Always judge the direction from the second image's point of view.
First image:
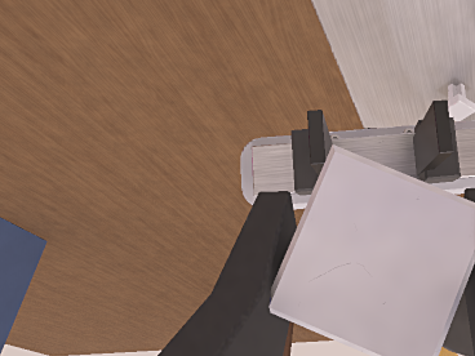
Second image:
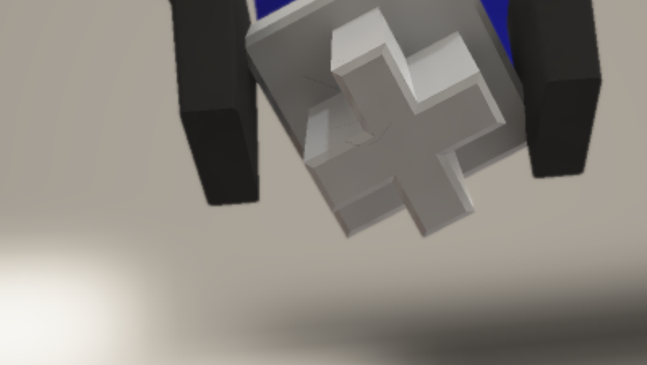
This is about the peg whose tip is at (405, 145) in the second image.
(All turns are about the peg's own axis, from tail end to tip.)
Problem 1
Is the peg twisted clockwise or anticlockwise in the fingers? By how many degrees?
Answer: 23° anticlockwise
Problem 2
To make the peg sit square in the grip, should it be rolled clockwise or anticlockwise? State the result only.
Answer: clockwise
